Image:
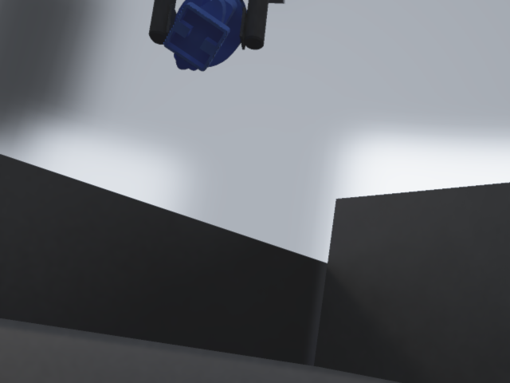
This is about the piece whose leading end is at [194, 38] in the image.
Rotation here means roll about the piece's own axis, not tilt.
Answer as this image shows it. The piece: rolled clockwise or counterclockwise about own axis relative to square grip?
Clockwise

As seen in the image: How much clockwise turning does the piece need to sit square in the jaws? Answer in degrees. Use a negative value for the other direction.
-31

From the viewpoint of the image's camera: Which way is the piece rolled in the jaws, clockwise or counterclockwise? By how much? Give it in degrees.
Clockwise, 31°
